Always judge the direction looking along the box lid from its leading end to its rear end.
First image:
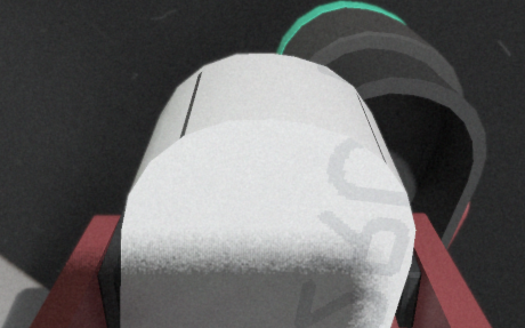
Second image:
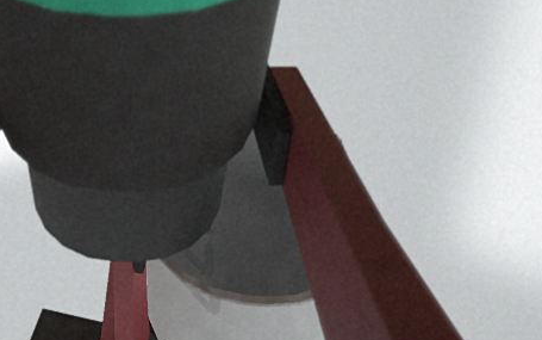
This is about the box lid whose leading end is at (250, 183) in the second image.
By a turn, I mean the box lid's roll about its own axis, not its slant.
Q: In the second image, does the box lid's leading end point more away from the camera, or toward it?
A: toward
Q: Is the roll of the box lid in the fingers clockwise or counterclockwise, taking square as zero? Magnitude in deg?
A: counterclockwise, 8°
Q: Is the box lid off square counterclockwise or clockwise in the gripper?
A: counterclockwise
